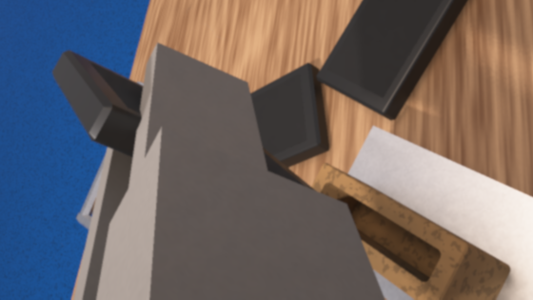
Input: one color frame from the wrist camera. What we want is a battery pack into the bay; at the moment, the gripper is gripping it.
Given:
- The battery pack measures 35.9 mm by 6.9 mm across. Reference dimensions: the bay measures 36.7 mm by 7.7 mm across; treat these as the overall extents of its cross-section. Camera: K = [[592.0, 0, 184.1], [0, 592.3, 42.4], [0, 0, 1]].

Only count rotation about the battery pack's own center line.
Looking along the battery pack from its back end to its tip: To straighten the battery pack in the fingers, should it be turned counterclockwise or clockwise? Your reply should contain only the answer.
clockwise

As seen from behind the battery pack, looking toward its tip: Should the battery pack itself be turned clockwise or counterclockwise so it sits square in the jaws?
clockwise

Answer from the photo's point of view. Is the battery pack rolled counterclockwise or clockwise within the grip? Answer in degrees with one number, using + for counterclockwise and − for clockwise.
15.5

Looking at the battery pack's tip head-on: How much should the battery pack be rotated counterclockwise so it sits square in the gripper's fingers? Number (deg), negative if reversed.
15.5
